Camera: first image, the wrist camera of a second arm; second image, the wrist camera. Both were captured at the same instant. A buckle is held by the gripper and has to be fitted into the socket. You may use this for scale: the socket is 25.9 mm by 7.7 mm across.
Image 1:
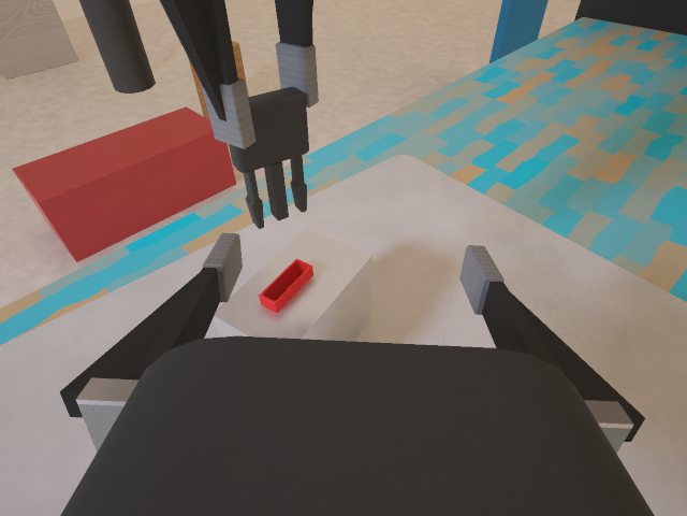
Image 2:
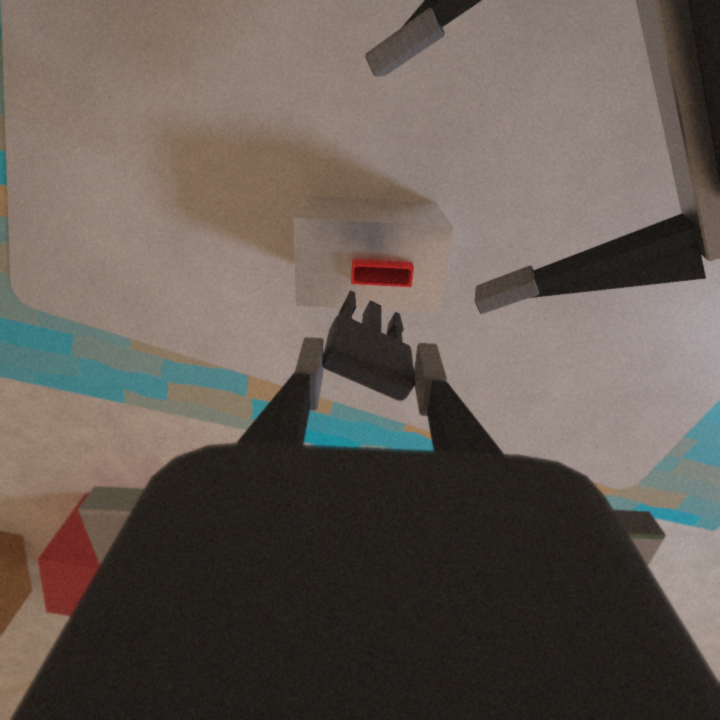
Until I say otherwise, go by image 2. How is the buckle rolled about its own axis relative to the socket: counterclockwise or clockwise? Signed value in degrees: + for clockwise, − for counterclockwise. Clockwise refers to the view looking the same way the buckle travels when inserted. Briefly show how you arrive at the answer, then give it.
Across its tip, its midline runs from [346, 296] to [396, 320]
Matched to the socket, that would run from [343, 307] to [400, 310]
So it's rolled about 23° clockwise
Answer: 23
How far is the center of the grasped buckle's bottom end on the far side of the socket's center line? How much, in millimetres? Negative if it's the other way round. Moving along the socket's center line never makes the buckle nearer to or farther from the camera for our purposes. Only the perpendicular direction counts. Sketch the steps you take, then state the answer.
Image 2: tip at [372, 308], socket at [382, 275]
Image 1: tip at [280, 216], socket at [286, 279]
Let g be the gap along the axis, d the offset away from image 2's camera, and s the offset to the right in image 2
s ≈ -5.1 mm
In image 2 it looks 12.5 mm out along the axis: 0.33 g + 0.94 d + 0.04 s = 12.5
In image 1 it looks 26.7 mm out along the axis: 0.69 g + 0.45 d - 0.57 s = 26.7
Solving: g = 33.3 mm, d = 1.8 mm
Answer: 1.8
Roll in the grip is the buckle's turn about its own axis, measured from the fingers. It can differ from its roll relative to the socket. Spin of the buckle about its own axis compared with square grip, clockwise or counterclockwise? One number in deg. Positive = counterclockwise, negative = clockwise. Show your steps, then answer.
Across its tip, its midline runs from [346, 296] to [396, 320]
Square in the fingers, that would run from [343, 307] to [400, 310]
So it's rolled about 23° clockwise
Answer: -23
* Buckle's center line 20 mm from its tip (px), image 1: [274, 174]
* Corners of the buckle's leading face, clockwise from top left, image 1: [252, 221], [299, 203], [307, 210], [259, 229]
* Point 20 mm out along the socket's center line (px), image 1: [281, 248]
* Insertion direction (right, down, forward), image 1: [0.02, 0.72, 0.69]
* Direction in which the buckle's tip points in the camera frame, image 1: [0.01, 0.74, 0.68]
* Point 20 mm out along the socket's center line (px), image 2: [383, 291]
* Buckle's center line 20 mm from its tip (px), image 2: [370, 331]
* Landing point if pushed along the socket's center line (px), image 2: [371, 280]
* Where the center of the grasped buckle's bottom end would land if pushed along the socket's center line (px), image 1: [289, 271]
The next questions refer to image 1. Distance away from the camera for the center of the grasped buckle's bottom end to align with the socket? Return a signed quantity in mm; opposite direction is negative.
-5.1
